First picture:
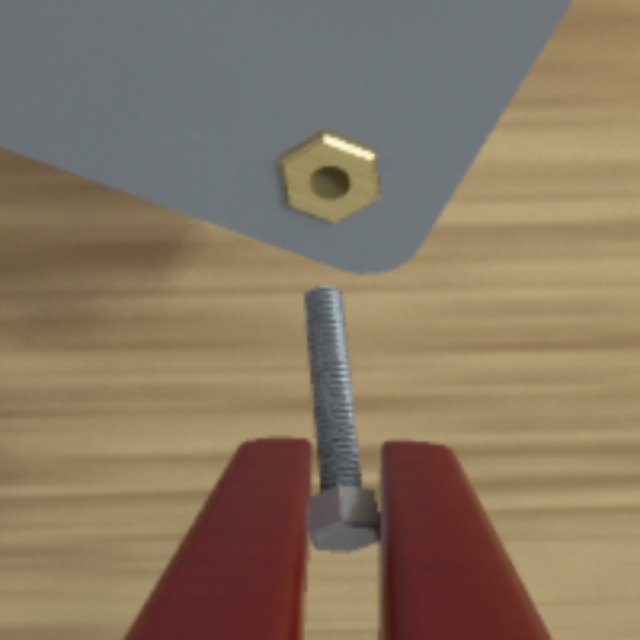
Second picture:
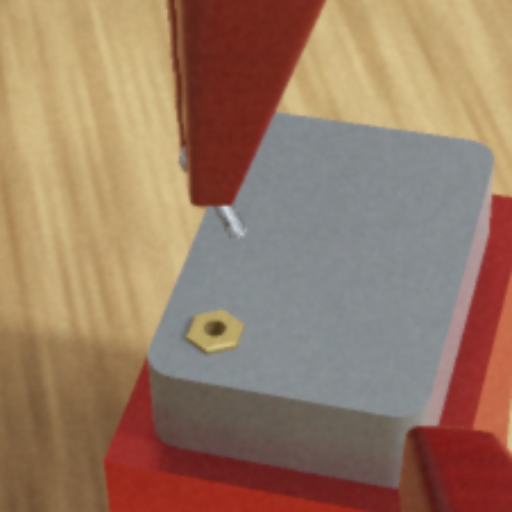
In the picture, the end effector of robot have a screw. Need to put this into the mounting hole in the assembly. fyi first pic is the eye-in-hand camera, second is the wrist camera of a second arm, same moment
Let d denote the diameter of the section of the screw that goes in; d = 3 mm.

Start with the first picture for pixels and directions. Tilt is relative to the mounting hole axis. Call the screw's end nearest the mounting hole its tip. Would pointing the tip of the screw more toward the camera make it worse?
Yes
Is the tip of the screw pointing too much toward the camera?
Yes
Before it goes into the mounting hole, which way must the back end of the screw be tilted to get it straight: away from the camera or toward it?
The back end must be tilted 18° toward the camera.
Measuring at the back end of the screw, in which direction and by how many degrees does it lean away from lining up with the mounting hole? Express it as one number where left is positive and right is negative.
-7°
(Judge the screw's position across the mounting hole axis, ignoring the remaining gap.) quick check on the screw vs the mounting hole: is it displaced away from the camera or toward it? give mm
toward the camera, 4.3 mm
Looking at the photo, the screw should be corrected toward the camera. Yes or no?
No
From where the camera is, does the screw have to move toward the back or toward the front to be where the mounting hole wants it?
back
